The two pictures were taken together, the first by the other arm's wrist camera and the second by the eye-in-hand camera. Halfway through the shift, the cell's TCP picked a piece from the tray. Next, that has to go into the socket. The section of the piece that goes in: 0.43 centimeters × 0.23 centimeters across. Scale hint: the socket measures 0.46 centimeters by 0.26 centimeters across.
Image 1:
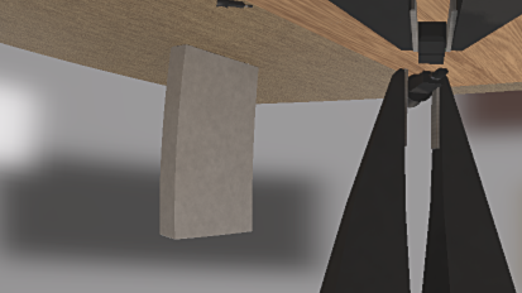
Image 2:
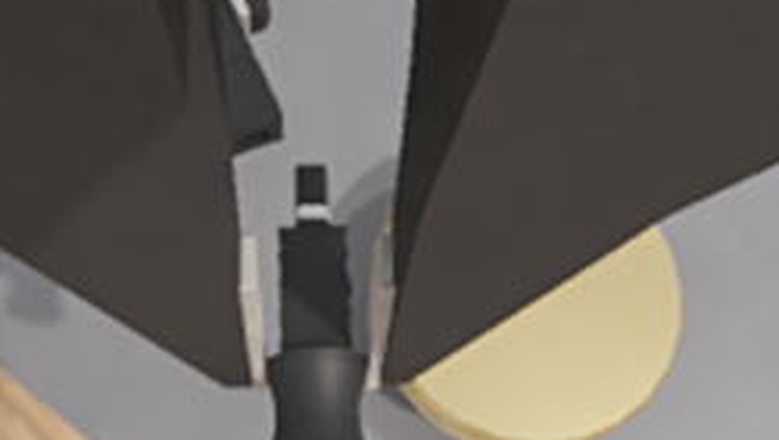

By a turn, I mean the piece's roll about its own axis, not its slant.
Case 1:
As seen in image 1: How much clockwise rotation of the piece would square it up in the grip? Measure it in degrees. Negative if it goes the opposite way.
0
